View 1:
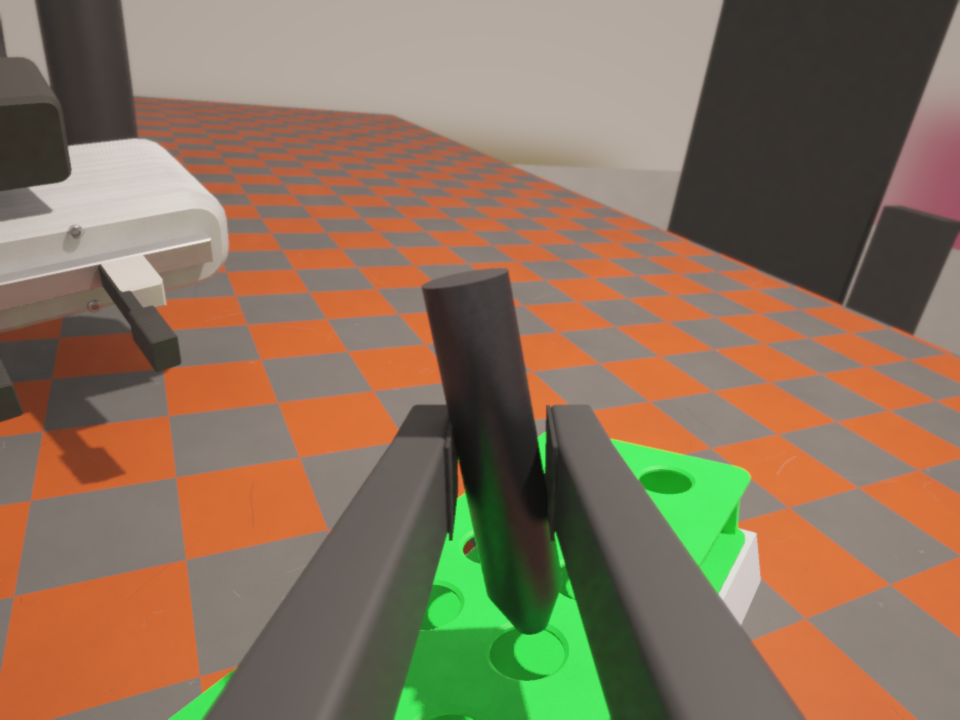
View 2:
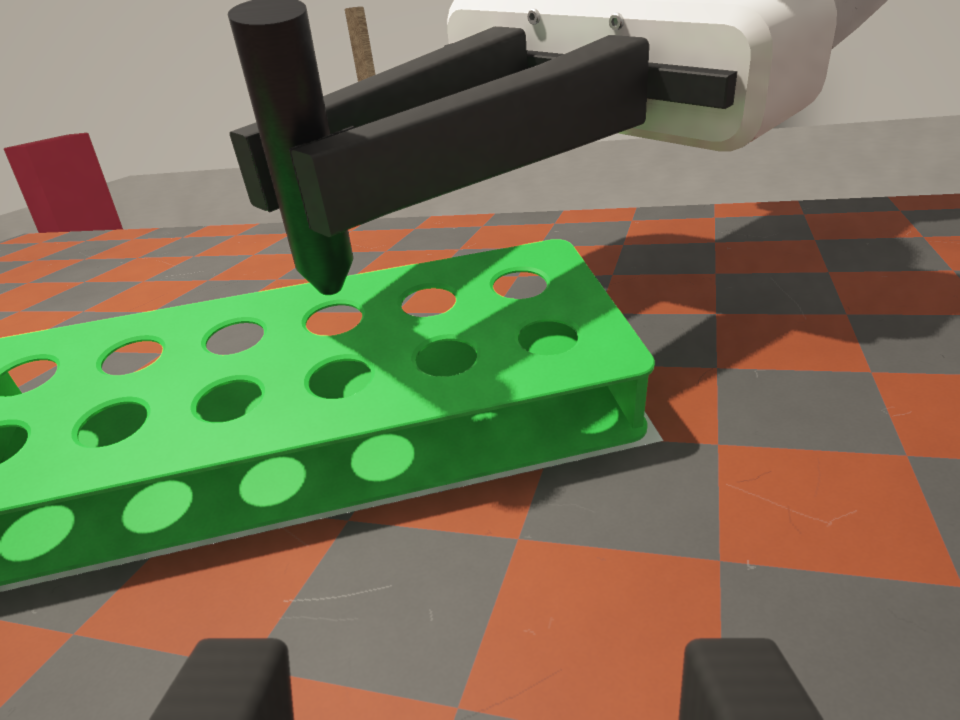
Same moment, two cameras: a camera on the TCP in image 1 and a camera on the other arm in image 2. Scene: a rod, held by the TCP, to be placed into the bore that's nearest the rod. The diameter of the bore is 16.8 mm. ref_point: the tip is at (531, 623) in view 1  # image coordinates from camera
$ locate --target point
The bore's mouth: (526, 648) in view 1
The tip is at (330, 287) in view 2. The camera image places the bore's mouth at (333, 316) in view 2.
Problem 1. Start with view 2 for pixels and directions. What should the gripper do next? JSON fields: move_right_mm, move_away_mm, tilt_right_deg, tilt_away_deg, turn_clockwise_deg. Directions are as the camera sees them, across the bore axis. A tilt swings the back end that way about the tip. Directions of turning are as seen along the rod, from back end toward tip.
{"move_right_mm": -1.2, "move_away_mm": -2.3, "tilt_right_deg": -1, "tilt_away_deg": 8, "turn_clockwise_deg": 0}
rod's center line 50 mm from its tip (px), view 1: (489, 406)
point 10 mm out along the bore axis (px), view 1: (524, 611)
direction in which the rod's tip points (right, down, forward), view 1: [0.18, 0.95, 0.26]
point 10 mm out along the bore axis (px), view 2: (326, 288)
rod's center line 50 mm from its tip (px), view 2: (293, 124)
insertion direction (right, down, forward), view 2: [0.07, 0.78, 0.62]
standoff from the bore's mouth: 8.7 mm
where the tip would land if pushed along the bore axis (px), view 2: (336, 312)
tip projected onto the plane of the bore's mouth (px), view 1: (533, 655)
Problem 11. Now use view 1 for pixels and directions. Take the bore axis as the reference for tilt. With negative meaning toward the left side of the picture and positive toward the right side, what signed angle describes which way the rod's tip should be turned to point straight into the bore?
-7°
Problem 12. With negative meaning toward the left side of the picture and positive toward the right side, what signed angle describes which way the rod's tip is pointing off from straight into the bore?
+7°
